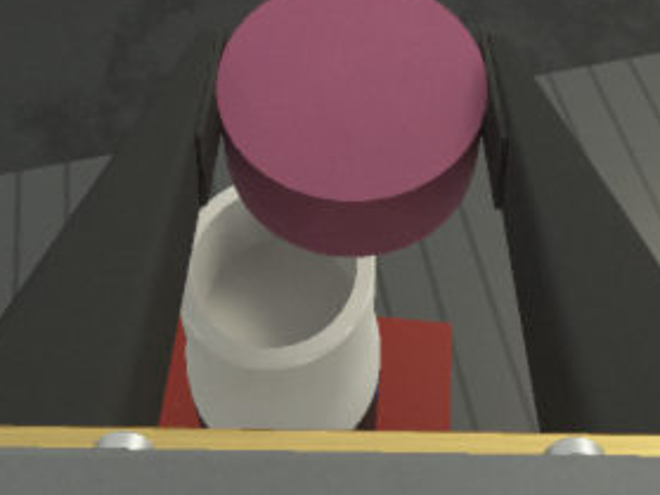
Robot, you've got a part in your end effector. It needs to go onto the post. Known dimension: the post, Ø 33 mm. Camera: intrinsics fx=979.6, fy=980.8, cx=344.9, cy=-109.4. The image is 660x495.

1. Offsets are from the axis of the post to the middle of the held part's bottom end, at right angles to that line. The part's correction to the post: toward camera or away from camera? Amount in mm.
Toward camera, 3.3 mm.
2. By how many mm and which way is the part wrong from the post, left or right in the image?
12.6 mm right
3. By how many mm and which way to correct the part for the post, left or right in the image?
12.6 mm left
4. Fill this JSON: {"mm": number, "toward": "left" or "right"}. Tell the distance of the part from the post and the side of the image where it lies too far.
{"mm": 12.6, "toward": "right"}
